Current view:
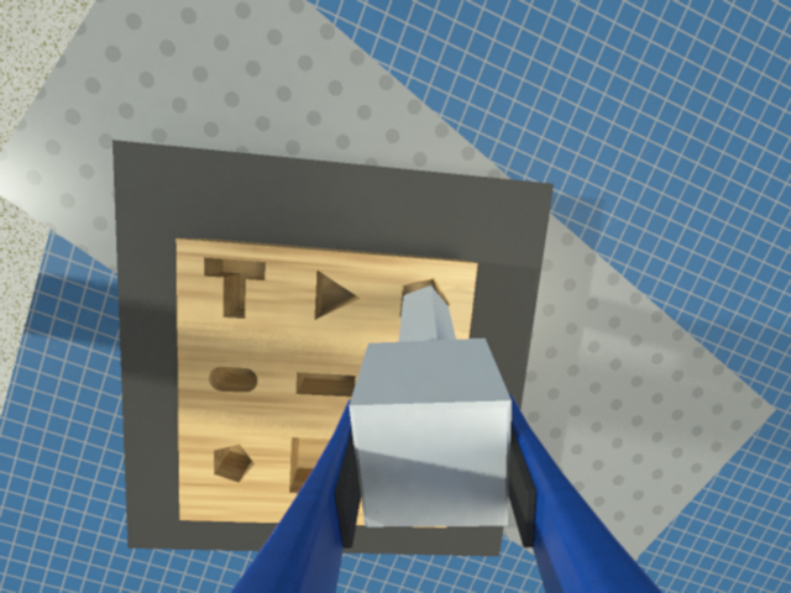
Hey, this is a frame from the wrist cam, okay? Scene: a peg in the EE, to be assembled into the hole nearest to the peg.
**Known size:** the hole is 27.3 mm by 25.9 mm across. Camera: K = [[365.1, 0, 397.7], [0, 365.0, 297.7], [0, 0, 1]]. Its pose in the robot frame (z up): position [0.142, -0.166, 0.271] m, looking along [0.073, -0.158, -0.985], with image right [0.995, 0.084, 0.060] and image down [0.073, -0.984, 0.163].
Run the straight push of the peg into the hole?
No. Swing the peg's rear end 6 degrees right and 9 degrees up in the image, pivoting on its tip. Roll it 9 degrees clockwise, as seen from its rear end. Shift the peg 1 mm up in the image. Then push it straight in.

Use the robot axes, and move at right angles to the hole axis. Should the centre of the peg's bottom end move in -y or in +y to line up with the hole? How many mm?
1 mm +y

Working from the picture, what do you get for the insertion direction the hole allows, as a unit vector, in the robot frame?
[0.00, 0.00, -1.00]

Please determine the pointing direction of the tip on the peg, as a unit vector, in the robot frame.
[0.10, 0.16, -0.98]

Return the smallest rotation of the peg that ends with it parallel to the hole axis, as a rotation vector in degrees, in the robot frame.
[-9, 6, 0]

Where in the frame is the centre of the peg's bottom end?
(424, 307)

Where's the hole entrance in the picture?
(423, 303)

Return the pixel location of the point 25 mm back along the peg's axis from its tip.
(425, 325)

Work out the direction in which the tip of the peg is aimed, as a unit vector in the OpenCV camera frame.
[0.05, -0.31, 0.95]

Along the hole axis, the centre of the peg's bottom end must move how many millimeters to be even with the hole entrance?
Can't tell exactly from nearly end-on: probably 2 to 23 mm. A side view would settle it.

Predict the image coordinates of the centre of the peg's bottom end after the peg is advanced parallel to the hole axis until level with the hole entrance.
(422, 304)

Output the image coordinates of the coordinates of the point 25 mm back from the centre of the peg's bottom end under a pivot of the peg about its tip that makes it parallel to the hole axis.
(431, 318)
